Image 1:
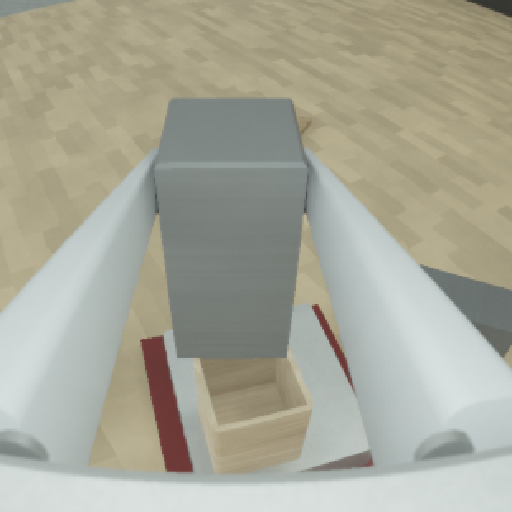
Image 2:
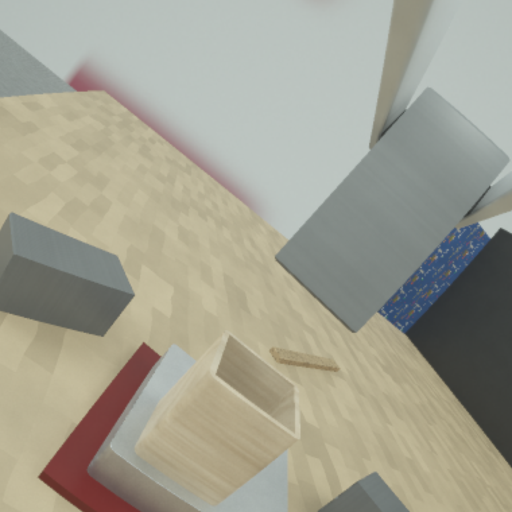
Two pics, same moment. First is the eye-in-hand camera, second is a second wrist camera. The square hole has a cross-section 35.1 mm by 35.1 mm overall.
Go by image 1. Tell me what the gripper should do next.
Twist the held peg 14.6° counterclockwise, as seen from its tail end. Shift the held peg 7.3 mm right and 2.1 mm to the far side. Then slide it straight in.

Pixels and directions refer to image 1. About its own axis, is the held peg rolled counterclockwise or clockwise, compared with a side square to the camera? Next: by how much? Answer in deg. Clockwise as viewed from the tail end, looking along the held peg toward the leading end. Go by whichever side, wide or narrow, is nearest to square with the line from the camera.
Clockwise, 0.1°
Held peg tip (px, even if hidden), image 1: (231, 319)
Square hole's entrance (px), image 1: (250, 379)
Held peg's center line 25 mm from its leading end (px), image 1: (231, 267)
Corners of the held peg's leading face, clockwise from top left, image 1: (186, 284), (276, 284), (283, 357), (180, 357)
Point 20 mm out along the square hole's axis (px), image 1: (252, 350)
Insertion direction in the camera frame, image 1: [0.00, 0.83, 0.55]
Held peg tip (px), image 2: (319, 290)
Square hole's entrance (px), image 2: (259, 381)
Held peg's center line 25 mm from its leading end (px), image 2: (369, 237)
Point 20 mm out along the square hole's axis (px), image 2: (296, 345)
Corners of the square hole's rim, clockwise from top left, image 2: (229, 334), (294, 385), (295, 434), (215, 374)
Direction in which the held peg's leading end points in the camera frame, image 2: [-0.66, 0.74, 0.14]
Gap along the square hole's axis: 40.6 mm
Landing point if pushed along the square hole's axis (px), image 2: (243, 368)
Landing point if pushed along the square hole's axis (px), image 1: (232, 383)
